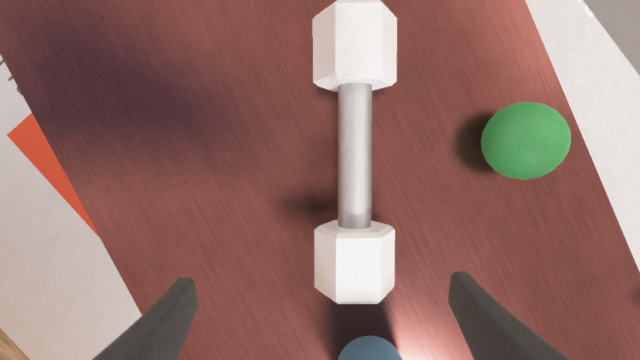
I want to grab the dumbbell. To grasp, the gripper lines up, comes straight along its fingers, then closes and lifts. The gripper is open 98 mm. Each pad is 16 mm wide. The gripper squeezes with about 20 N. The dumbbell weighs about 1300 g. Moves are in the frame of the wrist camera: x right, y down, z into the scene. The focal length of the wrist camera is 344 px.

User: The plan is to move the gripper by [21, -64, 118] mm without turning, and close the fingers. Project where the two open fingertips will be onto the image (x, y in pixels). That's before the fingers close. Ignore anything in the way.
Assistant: [283, 152] and [417, 149]

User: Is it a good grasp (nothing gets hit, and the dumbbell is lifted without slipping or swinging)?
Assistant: Yes.
